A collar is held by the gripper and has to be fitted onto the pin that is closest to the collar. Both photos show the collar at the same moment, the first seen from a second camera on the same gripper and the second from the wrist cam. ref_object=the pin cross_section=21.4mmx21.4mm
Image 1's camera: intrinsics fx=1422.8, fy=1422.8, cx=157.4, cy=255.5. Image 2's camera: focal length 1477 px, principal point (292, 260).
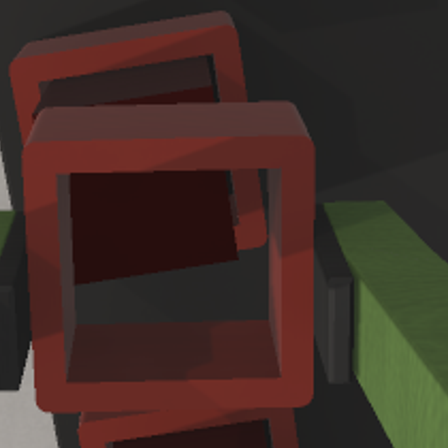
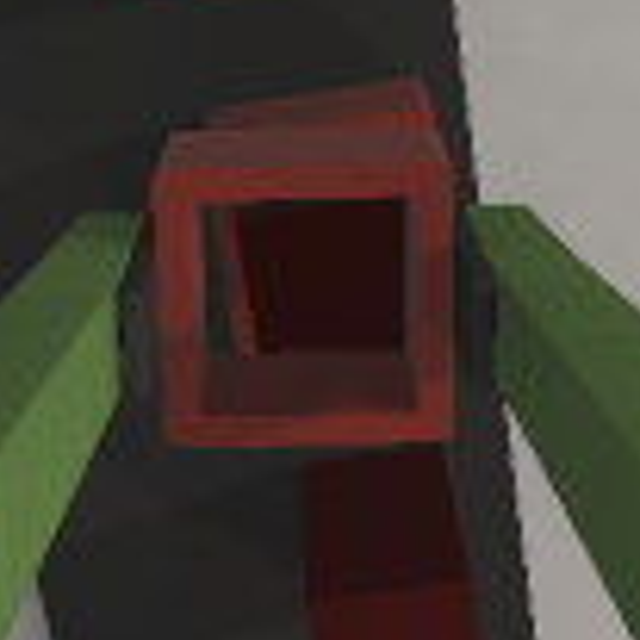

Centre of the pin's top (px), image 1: (136, 188)
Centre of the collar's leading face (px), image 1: (169, 229)
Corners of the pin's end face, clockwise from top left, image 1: (31, 114), (211, 85), (238, 260), (64, 287)
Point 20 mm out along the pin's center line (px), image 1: (132, 229)
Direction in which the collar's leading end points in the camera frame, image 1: [0.00, -0.29, 0.96]
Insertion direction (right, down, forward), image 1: [0.01, -0.26, 0.96]
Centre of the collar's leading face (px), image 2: (305, 256)
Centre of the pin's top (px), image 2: (338, 290)
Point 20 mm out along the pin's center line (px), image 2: (345, 355)
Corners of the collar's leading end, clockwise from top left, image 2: (166, 130), (437, 123), (436, 376), (180, 382)
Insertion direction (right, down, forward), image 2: [-0.01, -0.32, 0.95]
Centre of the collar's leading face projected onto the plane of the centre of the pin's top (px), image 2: (304, 252)
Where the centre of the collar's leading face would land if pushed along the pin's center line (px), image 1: (169, 226)

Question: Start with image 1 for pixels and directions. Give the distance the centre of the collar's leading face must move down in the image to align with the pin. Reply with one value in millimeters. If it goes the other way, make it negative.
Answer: -4.7

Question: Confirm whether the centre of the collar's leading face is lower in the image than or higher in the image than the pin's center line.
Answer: Lower

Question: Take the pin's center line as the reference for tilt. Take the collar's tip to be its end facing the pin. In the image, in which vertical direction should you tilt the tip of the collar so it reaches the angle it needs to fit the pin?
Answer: Down

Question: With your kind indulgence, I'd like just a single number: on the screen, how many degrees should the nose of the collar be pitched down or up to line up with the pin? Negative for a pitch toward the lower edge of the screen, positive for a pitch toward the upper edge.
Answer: -1.7°

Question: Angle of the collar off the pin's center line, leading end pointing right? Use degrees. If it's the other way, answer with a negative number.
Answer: -0.4

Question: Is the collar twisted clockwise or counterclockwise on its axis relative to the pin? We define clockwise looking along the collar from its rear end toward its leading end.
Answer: Clockwise

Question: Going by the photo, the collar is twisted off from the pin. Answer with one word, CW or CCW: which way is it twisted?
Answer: CW

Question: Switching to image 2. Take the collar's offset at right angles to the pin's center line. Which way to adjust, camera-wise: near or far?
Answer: Far.

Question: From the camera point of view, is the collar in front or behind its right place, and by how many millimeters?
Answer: In front, 5.0 mm

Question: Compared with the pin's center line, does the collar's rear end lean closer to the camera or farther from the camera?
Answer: Closer

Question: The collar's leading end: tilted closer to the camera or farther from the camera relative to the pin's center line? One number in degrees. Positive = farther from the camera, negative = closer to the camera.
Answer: 1.7
